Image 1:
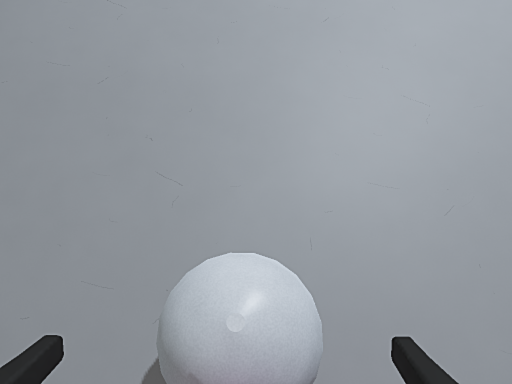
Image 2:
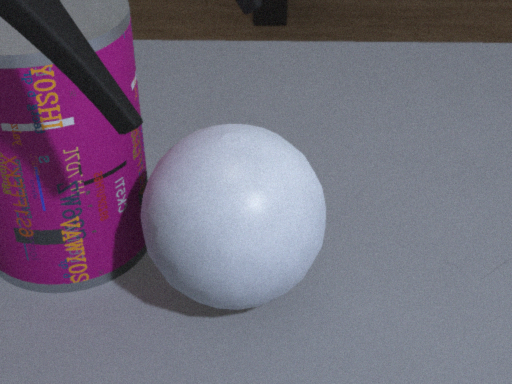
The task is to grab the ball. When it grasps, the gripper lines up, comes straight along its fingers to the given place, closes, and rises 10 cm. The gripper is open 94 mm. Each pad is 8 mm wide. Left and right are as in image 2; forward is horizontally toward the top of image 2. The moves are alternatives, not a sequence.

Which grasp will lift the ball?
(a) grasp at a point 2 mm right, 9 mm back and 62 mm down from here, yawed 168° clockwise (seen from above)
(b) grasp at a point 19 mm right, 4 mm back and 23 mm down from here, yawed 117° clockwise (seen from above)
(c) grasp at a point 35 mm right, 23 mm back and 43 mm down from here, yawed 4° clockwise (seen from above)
(a)

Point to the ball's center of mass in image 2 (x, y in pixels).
(233, 216)
